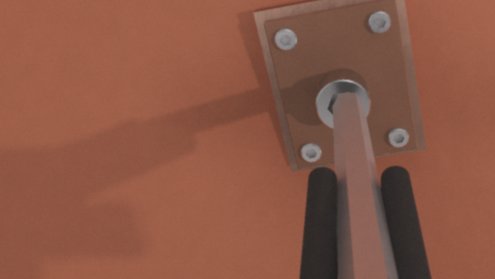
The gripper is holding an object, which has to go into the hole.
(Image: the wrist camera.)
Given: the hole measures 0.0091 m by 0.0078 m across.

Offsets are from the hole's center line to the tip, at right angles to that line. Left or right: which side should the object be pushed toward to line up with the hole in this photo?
left
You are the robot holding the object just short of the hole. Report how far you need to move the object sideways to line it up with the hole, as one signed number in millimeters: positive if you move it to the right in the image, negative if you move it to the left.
-1 mm
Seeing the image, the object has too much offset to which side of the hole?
The right
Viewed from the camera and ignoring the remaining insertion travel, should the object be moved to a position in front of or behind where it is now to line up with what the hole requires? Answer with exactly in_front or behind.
behind
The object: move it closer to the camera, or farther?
Farther
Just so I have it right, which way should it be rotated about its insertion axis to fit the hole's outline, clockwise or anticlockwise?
Anticlockwise
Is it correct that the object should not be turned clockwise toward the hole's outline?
Yes
